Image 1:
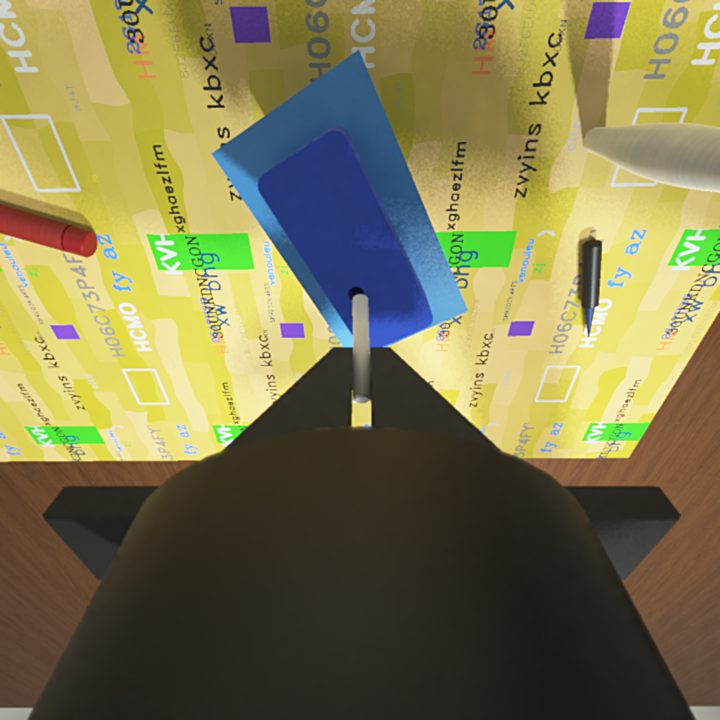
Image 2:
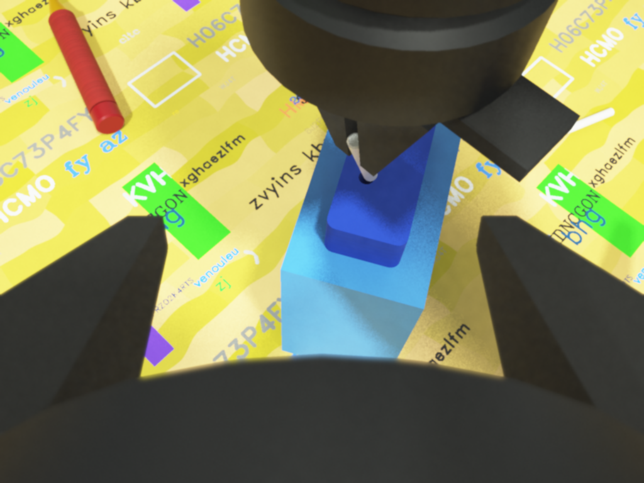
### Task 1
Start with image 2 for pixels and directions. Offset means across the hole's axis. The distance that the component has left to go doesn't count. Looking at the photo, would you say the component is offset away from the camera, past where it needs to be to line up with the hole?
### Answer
No
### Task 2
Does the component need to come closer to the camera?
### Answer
No.
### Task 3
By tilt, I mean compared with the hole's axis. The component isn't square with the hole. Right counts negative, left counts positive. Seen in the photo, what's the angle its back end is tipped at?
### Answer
10°
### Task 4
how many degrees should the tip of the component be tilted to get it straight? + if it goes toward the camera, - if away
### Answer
+19°
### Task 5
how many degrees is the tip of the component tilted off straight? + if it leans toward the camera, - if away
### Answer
-19°
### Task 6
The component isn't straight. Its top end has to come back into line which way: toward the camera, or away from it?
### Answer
away
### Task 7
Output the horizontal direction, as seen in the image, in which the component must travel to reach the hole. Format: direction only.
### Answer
left
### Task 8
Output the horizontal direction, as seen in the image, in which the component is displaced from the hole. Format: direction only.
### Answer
right
